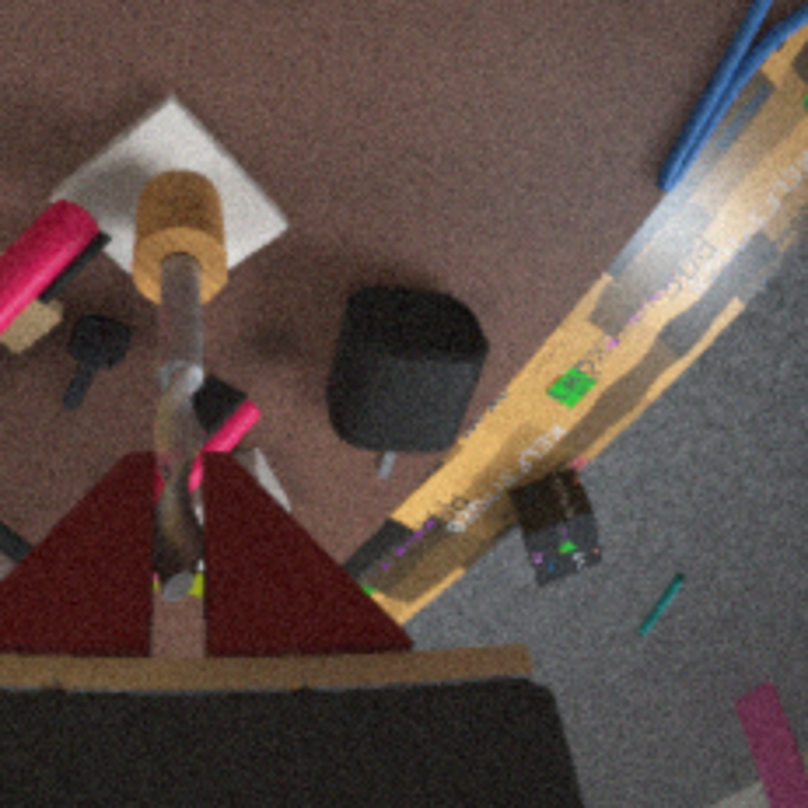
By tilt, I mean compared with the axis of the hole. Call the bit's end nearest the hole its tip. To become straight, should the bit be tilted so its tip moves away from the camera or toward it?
It should be tilted so its tip moves away from the camera.
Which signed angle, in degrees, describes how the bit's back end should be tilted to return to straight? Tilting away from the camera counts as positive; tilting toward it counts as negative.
-3°
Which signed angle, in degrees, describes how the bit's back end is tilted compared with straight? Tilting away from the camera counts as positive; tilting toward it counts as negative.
+3°
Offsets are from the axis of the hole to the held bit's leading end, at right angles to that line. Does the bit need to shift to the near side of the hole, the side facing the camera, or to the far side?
far
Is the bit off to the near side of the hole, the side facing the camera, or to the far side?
near
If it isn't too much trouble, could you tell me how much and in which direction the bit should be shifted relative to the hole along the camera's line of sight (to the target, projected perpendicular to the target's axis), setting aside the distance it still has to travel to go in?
1.9 mm away from the camera
